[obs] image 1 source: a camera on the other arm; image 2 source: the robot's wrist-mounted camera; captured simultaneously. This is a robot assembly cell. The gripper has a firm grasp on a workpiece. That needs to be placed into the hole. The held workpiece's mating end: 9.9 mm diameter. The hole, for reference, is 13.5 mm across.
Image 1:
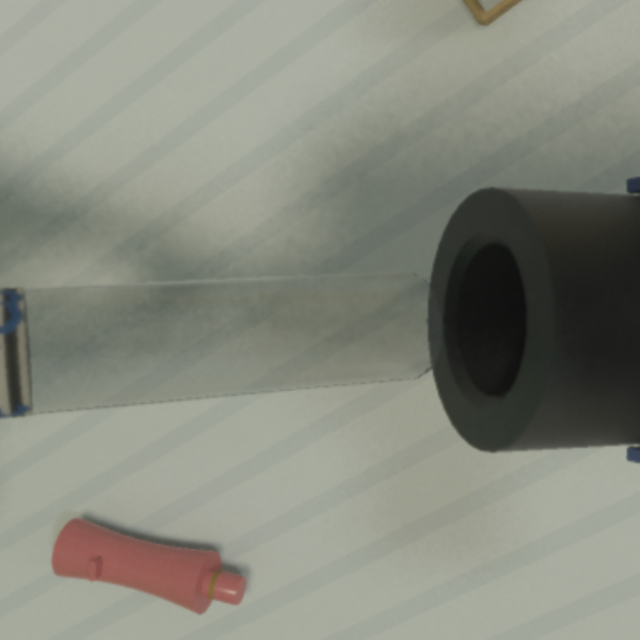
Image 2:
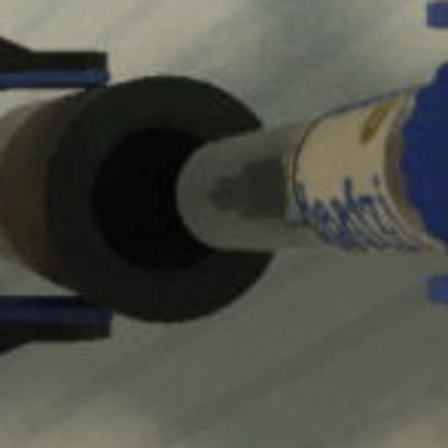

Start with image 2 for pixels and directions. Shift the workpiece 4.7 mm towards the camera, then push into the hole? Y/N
No. Swing the workpiece's back end 3.2° down in the image and 2.0° away from the camera, pivoting on its tip. Then make that move, and guide it straight in.
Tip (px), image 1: x=419, y=324
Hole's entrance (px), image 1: x=480, y=320
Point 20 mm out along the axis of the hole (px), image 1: x=255, y=320
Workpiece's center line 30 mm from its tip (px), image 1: x=75, y=348
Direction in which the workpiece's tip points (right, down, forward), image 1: [0.94, -0.06, 0.33]
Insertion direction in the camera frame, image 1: [0.95, 0.00, 0.30]
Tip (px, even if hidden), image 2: x=229, y=194
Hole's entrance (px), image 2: x=166, y=199
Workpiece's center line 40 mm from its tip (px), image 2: x=400, y=173
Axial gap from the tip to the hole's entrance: 3.8 mm
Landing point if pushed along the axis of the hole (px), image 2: x=216, y=193
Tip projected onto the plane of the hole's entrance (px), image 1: x=456, y=324
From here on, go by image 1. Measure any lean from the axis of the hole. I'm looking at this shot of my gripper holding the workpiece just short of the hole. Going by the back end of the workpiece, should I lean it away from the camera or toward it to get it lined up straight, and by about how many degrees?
Away from the camera, 1.6°
